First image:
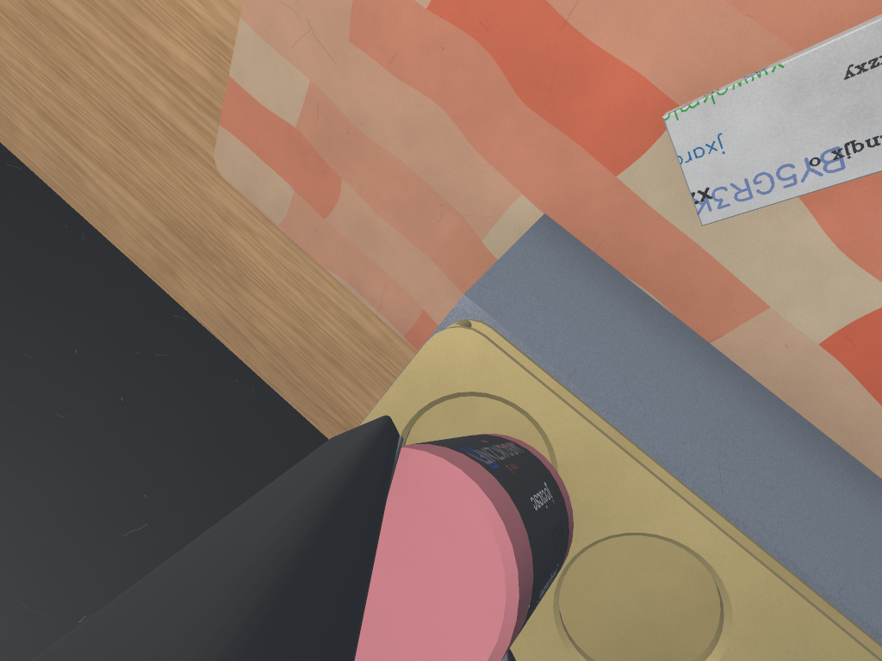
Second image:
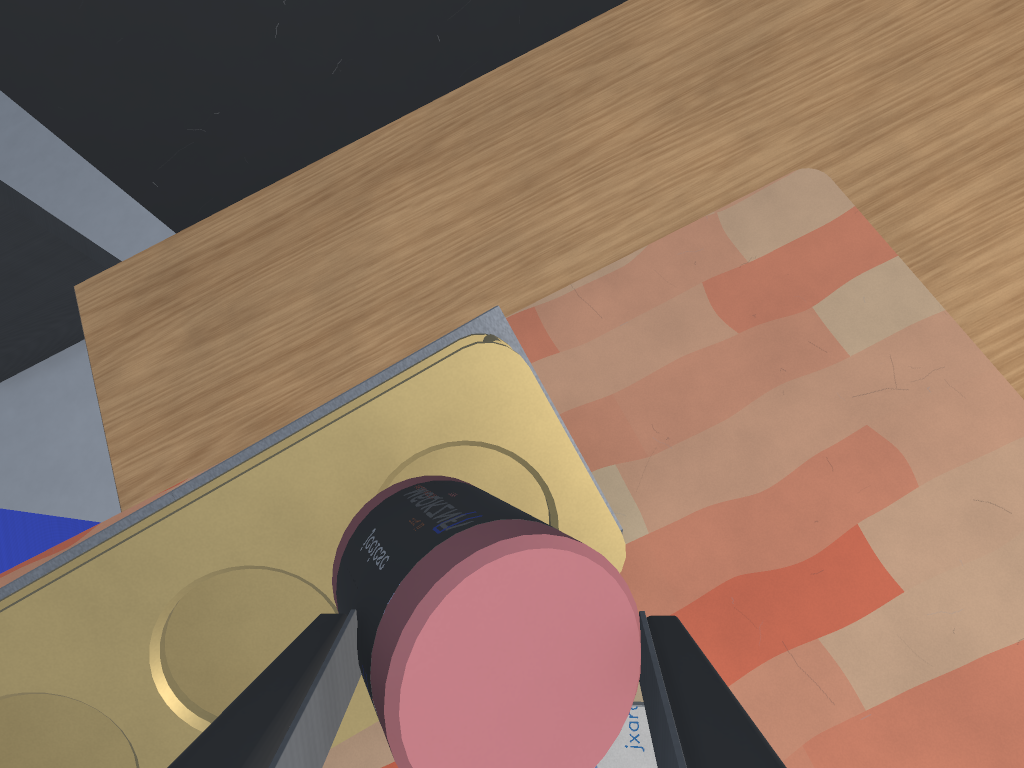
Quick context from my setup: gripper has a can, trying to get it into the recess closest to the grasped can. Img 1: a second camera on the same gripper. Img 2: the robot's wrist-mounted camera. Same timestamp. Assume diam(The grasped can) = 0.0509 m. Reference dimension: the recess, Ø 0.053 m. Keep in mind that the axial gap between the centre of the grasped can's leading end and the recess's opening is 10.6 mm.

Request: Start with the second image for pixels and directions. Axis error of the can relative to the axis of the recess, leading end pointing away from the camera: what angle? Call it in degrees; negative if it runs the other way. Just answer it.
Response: 7
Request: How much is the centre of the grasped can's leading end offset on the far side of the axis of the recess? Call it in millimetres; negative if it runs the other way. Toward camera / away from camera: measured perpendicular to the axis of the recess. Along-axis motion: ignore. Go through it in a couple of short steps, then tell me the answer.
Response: The second image: leading end at (425, 565), recess at (464, 533)
The first image: leading end at (494, 513), recess at (473, 472)
Let g be the gap along the axis, d the offset away from the second image's camera, and s the offset to the right in the second image
s ≈ -11.2 mm
In the second image it looks 7.2 mm out along the axis: 0.4 g + 0.91 d + 0.07 s = 7.2
In the first image it looks 9.8 mm out along the axis: 0.38 g - 0.58 d - 0.72 s = 9.8
Solving: g = 10.7 mm, d = 4.0 mm
Answer: 4.0
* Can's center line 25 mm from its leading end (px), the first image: (467, 530)
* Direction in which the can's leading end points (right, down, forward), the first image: [0.39, 0.13, 0.91]
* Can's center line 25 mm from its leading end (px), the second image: (454, 596)
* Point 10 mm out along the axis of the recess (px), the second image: (465, 548)
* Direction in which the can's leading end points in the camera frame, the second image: [-0.41, -0.03, 0.91]
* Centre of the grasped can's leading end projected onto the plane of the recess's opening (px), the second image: (426, 548)
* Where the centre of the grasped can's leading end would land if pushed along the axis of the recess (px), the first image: (496, 499)
